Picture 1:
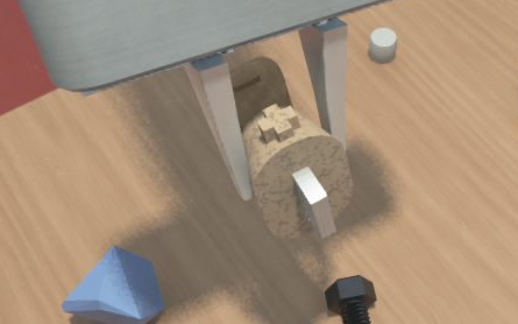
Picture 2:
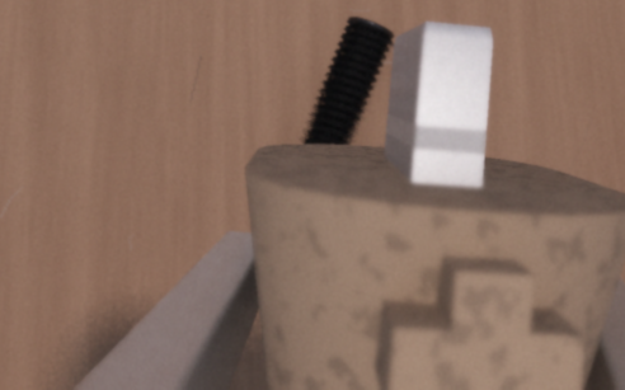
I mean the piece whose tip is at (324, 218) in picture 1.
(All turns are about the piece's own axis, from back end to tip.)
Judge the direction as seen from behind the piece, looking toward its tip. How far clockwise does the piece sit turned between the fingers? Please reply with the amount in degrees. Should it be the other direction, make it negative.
9

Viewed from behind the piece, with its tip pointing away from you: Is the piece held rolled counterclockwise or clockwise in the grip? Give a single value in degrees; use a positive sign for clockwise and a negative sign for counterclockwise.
9
